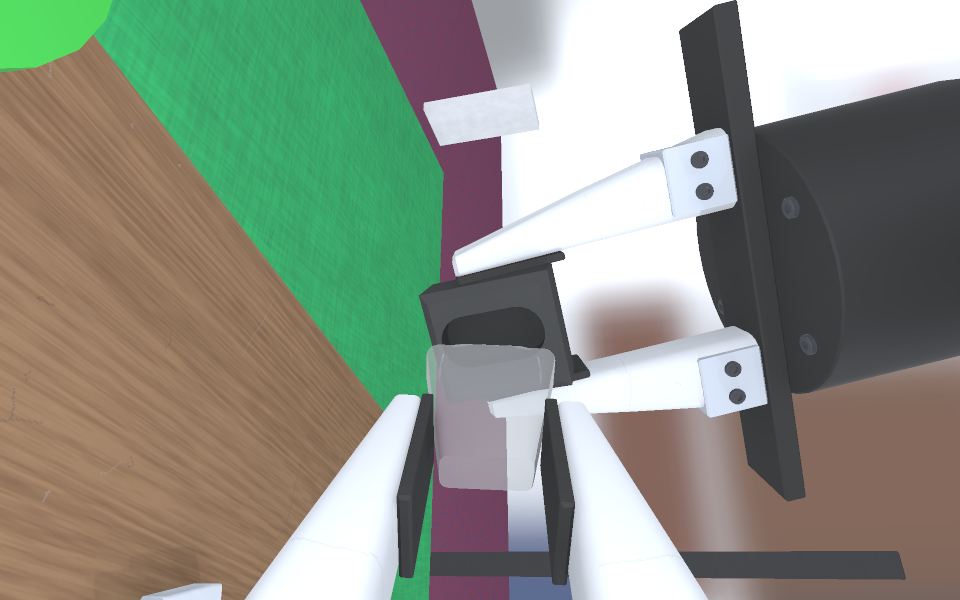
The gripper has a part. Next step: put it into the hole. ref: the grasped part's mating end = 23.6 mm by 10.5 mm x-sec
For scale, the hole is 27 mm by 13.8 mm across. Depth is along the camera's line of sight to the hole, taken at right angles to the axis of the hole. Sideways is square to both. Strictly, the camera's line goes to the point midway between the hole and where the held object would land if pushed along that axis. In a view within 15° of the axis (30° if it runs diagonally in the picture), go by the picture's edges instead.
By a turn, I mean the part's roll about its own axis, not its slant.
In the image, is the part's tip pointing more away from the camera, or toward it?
away
